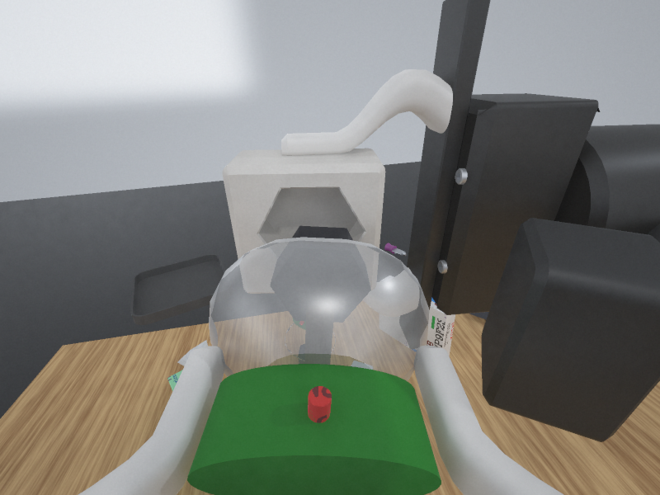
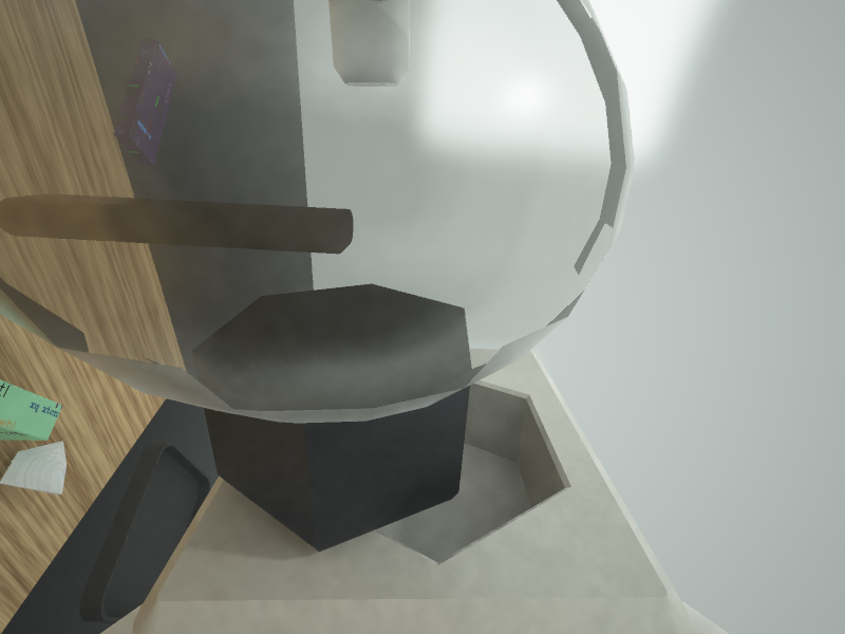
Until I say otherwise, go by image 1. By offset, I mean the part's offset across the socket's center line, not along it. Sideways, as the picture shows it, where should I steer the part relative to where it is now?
Further left

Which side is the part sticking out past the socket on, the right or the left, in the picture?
right

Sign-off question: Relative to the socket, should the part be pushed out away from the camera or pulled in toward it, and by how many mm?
In toward the camera, 9 mm

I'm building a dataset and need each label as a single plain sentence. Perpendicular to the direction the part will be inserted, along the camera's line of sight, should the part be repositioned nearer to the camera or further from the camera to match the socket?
It should be repositioned nearer to the camera.

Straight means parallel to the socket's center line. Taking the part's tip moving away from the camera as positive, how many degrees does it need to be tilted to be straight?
-2°

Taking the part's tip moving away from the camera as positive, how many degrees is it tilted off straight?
2°

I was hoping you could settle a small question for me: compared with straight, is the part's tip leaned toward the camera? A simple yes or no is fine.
No

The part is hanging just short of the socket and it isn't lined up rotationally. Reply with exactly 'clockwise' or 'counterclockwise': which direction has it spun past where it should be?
clockwise

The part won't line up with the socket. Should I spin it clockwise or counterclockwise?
Spin it 4° counterclockwise.

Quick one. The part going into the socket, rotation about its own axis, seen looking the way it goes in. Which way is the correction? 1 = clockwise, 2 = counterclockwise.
2
